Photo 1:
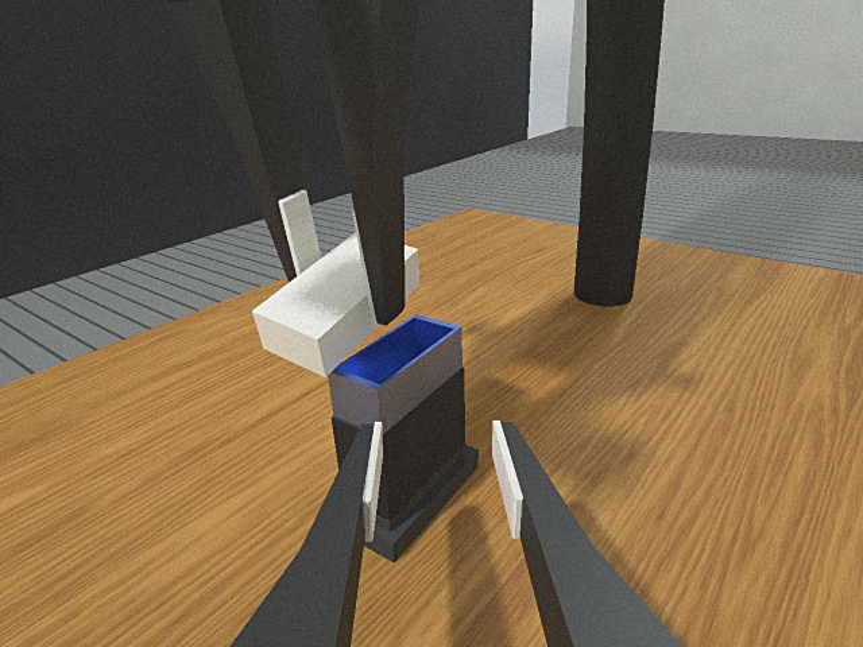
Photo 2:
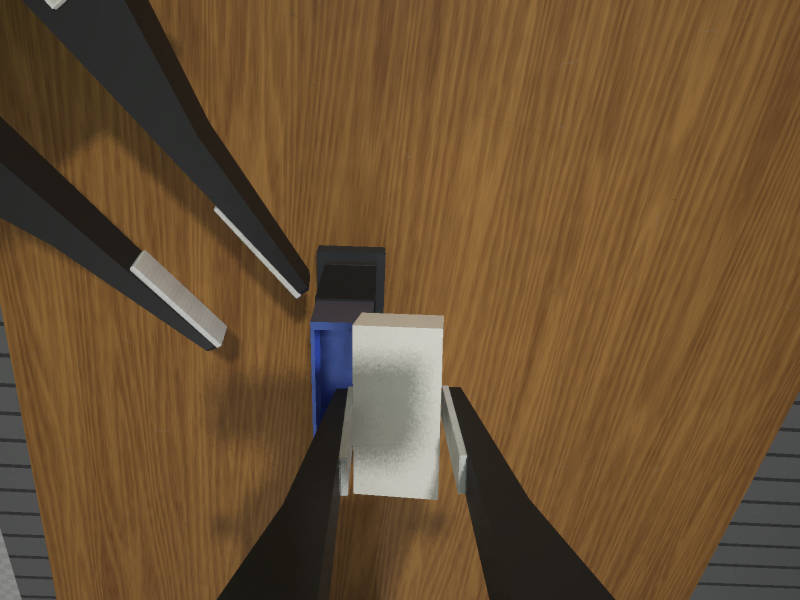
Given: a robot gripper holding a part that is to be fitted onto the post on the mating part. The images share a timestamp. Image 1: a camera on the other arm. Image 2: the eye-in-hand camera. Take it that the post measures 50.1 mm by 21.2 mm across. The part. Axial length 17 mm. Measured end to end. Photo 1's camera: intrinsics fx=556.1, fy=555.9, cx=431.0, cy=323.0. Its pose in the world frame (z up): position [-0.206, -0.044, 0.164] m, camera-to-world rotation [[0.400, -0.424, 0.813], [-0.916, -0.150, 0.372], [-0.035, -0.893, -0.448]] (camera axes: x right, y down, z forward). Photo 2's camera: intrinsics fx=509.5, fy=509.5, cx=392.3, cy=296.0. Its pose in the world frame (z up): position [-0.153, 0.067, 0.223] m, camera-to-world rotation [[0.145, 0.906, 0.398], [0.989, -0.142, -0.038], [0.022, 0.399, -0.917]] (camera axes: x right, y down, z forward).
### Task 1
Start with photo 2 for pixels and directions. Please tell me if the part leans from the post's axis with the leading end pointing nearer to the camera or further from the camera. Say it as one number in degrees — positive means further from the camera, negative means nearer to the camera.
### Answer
11.5
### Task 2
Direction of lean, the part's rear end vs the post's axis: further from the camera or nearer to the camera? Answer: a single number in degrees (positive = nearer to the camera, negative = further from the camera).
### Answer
11.5
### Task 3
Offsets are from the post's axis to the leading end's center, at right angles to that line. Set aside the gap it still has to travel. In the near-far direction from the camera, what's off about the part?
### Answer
It's too near the camera.
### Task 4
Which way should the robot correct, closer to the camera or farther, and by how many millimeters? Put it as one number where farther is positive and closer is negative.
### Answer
+2.9 mm
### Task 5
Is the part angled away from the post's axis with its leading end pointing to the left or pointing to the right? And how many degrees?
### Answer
8.3 deg right
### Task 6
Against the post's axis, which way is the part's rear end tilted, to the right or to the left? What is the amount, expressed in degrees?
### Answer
8.3 deg left
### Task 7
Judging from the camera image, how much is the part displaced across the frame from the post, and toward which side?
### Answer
20.9 mm toward the right
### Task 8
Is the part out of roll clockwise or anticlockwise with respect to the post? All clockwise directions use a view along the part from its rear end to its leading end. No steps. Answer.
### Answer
Anticlockwise
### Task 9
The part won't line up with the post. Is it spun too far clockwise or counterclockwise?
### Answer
It's spun 2.4° too far counterclockwise.
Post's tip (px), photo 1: [398, 347]
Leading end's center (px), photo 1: [346, 315]
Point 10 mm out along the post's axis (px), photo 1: [397, 322]
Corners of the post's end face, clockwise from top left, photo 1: [327, 371], [416, 314], [461, 326], [377, 390]
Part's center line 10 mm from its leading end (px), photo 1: [342, 293]
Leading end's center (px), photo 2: [401, 394]
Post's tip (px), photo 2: [341, 385]
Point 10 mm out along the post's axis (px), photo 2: [339, 402]
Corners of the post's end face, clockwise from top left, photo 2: [310, 321], [373, 323], [369, 442], [313, 441]
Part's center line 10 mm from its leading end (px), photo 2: [398, 406]
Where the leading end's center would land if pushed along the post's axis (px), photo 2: [400, 380]
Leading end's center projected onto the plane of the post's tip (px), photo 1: [348, 336]
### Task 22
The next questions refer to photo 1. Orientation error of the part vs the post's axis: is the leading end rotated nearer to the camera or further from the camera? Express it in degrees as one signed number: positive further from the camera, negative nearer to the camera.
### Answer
14.1
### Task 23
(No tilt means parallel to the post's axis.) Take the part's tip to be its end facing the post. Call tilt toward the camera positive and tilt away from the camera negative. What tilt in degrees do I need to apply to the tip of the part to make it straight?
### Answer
+14.1°
